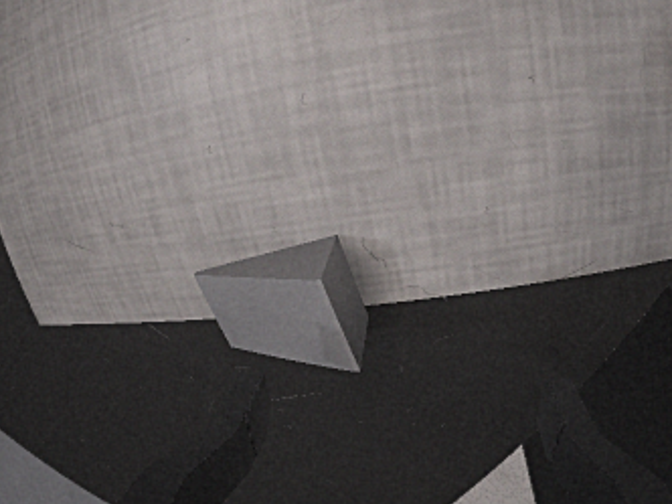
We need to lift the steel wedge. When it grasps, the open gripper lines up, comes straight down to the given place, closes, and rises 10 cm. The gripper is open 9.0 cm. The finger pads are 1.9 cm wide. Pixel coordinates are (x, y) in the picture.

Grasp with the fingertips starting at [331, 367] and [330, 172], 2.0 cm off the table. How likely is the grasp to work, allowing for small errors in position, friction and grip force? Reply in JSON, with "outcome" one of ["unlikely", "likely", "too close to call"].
{"outcome": "too close to call"}
